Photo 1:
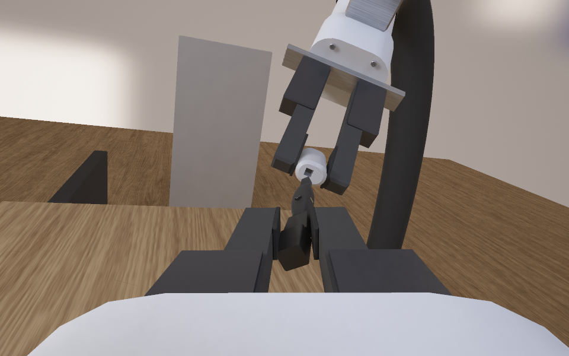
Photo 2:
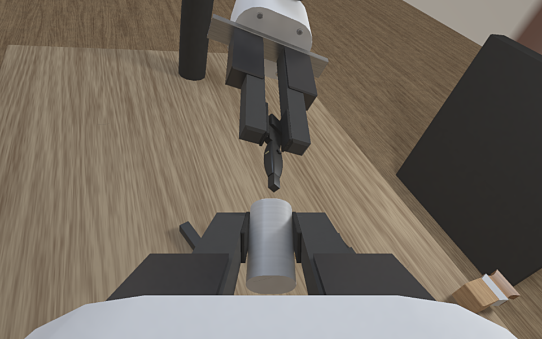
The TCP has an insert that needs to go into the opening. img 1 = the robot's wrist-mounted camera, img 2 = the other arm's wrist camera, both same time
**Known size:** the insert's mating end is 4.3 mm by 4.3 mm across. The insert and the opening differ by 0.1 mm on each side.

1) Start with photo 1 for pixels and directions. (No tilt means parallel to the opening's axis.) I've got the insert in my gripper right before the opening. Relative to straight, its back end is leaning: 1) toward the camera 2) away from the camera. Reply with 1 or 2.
2

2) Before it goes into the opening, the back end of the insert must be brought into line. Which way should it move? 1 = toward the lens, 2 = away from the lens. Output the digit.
1

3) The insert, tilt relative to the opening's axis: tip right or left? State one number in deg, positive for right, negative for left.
1

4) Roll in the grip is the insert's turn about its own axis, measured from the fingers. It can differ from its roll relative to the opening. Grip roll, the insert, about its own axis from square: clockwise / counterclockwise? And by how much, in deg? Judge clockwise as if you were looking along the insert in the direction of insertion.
Can't tell exactly from this view: somewhere between 18° counterclockwise and 52° counterclockwise. I'd look again from closer, or from another side.

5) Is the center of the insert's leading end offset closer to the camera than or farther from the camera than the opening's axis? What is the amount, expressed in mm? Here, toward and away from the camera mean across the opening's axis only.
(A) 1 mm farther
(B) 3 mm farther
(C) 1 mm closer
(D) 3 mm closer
A
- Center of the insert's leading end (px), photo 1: [306, 180]
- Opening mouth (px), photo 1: [308, 172]
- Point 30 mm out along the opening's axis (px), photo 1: [306, 188]
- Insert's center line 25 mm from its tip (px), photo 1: [302, 201]
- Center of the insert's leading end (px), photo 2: [274, 188]
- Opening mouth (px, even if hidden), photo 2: [274, 205]
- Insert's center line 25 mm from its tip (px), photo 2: [273, 159]
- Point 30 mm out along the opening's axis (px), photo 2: [273, 162]
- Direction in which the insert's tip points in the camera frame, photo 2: [0.01, 0.59, -0.81]
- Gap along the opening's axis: 12 mm
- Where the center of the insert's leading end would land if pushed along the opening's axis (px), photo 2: [274, 207]
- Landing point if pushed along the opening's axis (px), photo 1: [307, 174]

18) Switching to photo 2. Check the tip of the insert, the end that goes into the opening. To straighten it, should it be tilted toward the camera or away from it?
Away from it

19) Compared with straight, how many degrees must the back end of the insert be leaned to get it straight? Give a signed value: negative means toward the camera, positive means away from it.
-8°
